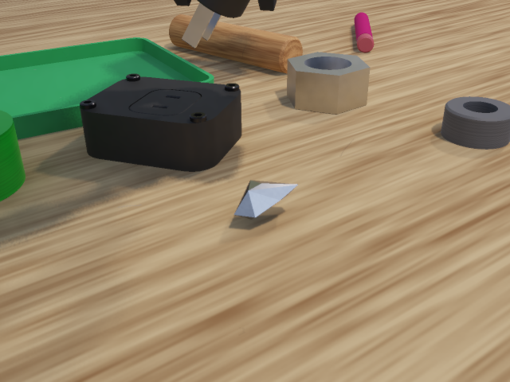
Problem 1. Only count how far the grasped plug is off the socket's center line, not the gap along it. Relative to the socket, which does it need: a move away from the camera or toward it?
away
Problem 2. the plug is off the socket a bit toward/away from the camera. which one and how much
toward, 6.8 mm
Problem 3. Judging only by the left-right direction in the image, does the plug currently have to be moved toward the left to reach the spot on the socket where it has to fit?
Yes
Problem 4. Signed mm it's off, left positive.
-13.7 mm
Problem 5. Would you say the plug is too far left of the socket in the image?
No
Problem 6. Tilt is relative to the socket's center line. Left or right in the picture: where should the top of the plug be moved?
Left
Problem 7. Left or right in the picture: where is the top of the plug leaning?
Right
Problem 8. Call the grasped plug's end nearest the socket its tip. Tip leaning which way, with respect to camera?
Away from the camera.
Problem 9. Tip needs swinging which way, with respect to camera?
Toward the camera.
